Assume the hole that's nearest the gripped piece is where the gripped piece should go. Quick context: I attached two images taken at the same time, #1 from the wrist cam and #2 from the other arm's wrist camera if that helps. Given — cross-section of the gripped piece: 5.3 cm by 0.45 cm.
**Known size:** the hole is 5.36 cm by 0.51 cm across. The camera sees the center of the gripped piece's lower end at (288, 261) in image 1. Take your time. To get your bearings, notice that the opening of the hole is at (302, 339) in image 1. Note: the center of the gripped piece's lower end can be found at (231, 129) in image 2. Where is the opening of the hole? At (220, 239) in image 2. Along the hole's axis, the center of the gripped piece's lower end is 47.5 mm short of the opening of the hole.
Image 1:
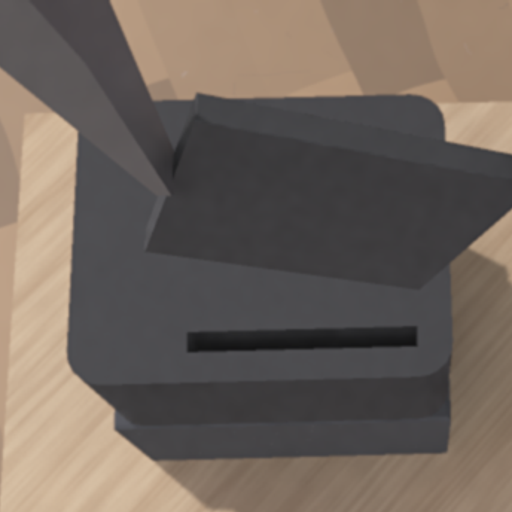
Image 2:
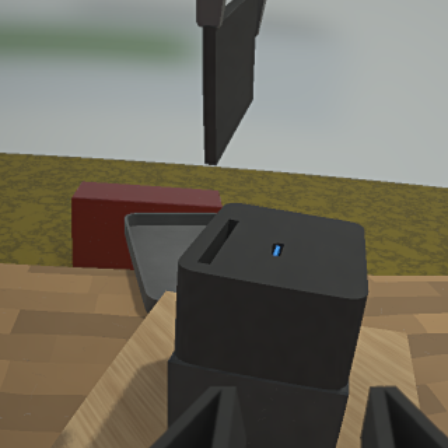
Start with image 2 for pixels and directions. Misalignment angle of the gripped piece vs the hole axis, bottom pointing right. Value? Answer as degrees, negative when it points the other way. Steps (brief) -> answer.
Bottom at (231, 129)
50 mm back along its center line: (233, 6)
If it were straight, that would be at (248, 2)
The difference has a component of 13.3 px left
At about 2.74 px/mm, that's 13.3 / 2.74 = 4.9 mm
Its rear end leans asin(4.9 / 50) = 6° that way, so its bottom points right
So: 6

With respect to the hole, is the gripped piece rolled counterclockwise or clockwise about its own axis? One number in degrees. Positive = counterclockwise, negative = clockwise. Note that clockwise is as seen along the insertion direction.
-2

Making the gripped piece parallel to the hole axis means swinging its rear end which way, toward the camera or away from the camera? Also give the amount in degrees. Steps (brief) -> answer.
If it were straight, the gripped piece would be seen about 81° from end-on
It's seen about 60° from end-on
Its rear end leans 81 - 60 = 21° toward the camera, so its bottom points away from the camera
So: Away, 21°

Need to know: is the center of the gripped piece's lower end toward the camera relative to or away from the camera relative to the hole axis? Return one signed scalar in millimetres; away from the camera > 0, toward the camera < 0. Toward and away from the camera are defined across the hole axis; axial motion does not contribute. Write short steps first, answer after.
Image 2: bottom at (231, 129), hole at (220, 239)
Image 1: bottom at (288, 261), hole at (302, 339)
Let g be the gap along the axis, d the offset away from image 2's camera, and s the offset to the right in image 2
s ≈ -0.5 mm
In image 2 it looks 43.3 mm out along the axis: 0.93 g + 0.37 d = 43.3
In image 1 it looks 2.4 mm across the axis (right is positive): -0.99 d + 0.11 s = 2.4
Solving: g = 47.5 mm, d = -2.5 mm
So: -2.5
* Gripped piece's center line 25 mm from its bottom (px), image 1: (326, 209)
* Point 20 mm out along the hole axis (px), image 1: (292, 310)
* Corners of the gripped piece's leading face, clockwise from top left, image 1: (146, 229), (418, 269), (418, 290), (144, 252)
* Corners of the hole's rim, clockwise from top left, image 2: (229, 219), (239, 220), (210, 264), (197, 262)
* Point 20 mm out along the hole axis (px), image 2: (225, 194)
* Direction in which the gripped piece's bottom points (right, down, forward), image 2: [-0.09, 0.76, 0.64]
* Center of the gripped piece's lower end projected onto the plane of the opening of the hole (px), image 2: (219, 241)
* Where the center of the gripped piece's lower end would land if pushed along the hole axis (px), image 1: (313, 338)
